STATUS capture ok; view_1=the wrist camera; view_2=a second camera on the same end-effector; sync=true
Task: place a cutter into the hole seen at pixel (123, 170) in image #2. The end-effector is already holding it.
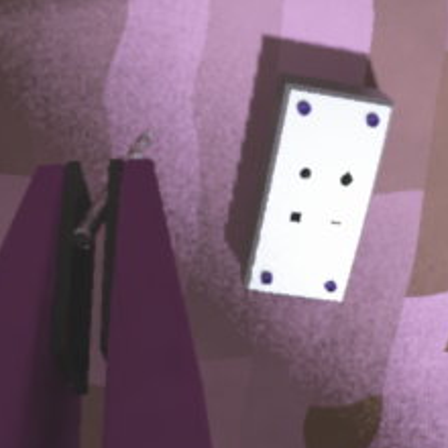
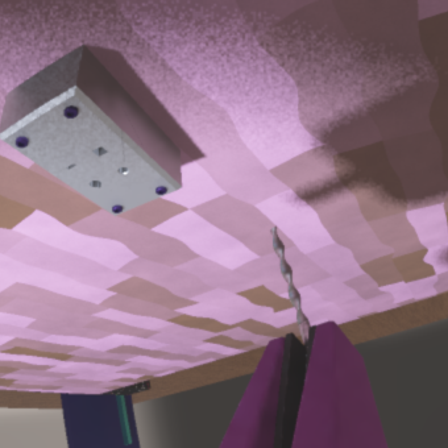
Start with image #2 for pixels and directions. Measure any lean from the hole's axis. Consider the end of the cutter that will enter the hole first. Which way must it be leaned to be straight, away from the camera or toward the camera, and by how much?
Toward the camera, 5°
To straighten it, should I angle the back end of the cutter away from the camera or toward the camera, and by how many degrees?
Away from the camera, 5 degrees
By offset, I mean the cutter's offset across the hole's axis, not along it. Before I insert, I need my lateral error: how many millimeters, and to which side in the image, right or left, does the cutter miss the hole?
43 mm, right
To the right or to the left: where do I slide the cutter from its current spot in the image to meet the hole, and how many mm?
To the left, 43 mm
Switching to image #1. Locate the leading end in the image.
[148, 133]
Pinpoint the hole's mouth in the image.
[305, 173]
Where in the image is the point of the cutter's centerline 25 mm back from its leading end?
[122, 174]
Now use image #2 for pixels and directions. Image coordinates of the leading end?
[273, 229]
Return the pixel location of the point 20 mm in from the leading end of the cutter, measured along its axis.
[293, 293]
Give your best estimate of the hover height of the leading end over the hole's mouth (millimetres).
30
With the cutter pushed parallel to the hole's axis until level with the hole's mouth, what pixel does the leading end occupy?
[258, 143]
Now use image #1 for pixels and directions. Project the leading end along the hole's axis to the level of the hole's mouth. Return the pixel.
[156, 102]
